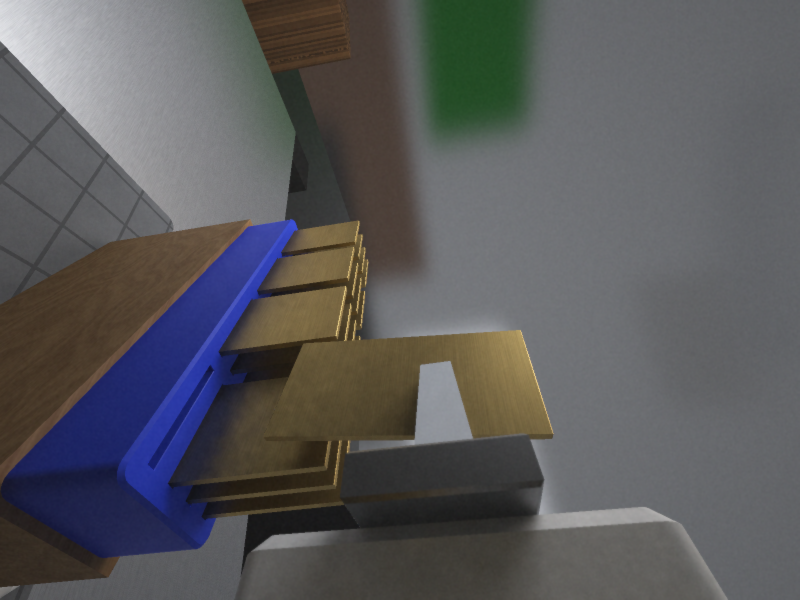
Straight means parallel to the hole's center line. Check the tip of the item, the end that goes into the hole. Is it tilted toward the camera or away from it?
Away from it

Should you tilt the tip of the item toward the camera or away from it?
toward

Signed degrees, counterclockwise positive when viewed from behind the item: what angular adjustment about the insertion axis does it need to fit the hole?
-3

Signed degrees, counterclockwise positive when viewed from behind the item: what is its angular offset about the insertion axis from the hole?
+3

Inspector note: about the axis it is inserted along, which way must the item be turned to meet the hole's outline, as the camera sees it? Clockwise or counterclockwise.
clockwise

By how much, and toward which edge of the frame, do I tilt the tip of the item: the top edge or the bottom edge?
5° toward the bottom edge

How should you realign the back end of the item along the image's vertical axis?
Tilt it up

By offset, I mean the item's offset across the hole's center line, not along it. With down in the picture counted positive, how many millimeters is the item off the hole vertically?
-4 mm

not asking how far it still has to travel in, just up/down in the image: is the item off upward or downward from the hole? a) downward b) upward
b

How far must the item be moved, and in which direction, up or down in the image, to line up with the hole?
4 mm down

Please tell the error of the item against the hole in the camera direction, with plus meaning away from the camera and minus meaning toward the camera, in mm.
+4 mm

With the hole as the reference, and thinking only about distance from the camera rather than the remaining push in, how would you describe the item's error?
Further from the camera than the target
